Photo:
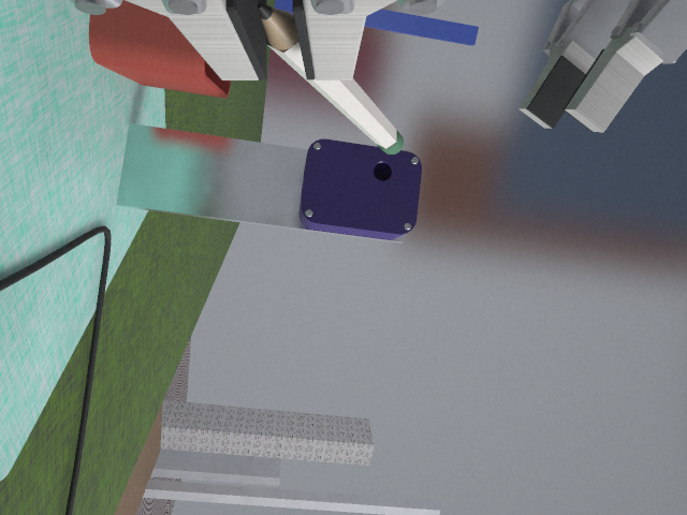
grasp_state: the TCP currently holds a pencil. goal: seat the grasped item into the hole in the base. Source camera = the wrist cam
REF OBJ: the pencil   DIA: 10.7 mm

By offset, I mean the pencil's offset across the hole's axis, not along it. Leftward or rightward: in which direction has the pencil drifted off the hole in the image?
Leftward
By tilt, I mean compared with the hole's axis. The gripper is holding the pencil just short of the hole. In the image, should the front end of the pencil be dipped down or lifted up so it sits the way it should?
down
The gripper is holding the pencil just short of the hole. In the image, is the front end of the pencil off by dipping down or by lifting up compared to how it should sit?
up
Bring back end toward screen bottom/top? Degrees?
Toward screen top, 2°
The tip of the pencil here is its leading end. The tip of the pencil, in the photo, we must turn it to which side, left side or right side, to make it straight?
left
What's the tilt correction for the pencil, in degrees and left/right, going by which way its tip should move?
25° left
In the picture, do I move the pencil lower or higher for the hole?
Move it higher in the picture.
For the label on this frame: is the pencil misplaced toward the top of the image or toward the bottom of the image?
Bottom
